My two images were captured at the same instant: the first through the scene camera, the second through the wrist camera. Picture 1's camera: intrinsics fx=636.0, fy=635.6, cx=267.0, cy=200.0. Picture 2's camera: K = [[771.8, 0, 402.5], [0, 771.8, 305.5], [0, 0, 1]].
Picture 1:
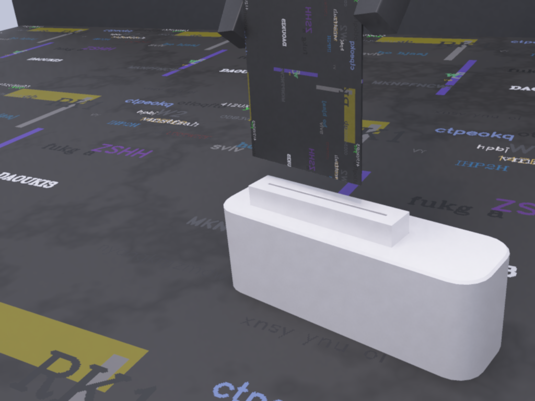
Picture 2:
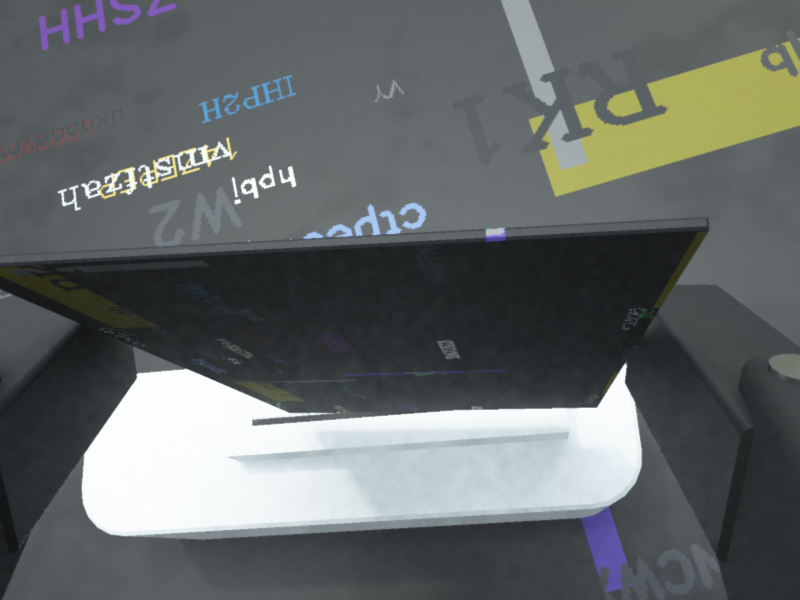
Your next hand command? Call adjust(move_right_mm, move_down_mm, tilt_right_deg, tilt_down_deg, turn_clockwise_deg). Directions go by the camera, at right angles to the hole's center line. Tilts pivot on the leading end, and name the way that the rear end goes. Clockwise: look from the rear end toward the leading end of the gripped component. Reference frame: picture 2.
adjust(-10.3, -1.2, 0, -3, -3)
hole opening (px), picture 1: (323, 197)
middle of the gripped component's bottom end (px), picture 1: (303, 169)
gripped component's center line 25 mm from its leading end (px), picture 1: (301, 106)
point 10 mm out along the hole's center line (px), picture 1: (322, 173)
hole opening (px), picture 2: (389, 411)
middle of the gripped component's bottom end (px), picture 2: (439, 408)
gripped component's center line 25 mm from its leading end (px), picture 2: (420, 385)
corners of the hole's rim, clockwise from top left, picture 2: (256, 418), (529, 397), (530, 404), (256, 425)
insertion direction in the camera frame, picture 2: [0.16, 0.30, 0.94]
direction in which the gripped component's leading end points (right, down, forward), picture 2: [0.16, 0.26, 0.95]
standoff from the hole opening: 8.8 mm
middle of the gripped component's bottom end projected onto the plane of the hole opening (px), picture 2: (444, 416)
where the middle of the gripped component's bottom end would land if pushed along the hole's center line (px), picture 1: (304, 190)
